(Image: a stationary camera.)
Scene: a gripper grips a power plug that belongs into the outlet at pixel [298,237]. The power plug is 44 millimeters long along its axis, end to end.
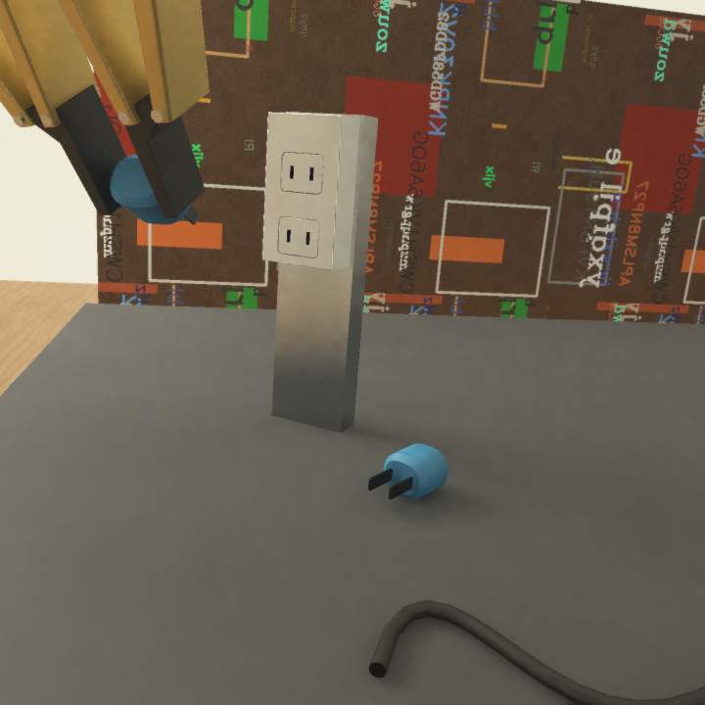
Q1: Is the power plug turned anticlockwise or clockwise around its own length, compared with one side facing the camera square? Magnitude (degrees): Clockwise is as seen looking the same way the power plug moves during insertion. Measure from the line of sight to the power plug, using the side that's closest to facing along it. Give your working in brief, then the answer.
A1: Across its leading end, its midline runs from [181, 223] to [184, 211]
Square to the camera, that would run from [178, 222] to [187, 212]
So it's rolled about 33° anticlockwise
So: Anticlockwise, 33°
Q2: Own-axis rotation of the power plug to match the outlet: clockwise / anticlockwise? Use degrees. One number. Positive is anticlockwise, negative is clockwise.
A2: -4
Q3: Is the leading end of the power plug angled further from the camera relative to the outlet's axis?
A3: Yes
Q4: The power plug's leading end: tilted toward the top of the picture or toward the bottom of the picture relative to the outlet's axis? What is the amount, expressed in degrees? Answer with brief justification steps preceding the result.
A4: Leading end at [182, 217]
30 mm back along its center line: [153, 191]
If it were straight, that would be at [136, 219]
The difference has a component of 26.7 px toward the top of the picture
At about 2.43 px/mm, that's 26.7 / 2.43 = 11.0 mm
Its rear end leans asin(11.0 / 30) = 22° that way, so its leading end points toward the bottom of the picture
So: Down, 22°
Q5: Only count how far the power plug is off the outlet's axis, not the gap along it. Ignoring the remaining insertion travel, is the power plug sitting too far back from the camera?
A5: Yes.
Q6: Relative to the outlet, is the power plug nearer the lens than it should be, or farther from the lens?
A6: Farther
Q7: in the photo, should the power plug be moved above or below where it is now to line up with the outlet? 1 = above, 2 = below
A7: 2
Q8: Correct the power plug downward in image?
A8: Yes
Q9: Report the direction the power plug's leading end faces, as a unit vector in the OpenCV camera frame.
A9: [0.18, 0.18, 0.97]
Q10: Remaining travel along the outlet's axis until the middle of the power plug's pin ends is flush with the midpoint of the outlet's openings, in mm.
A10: 86.8 mm
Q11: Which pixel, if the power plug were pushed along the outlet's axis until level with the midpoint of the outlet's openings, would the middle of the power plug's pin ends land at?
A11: [281, 212]
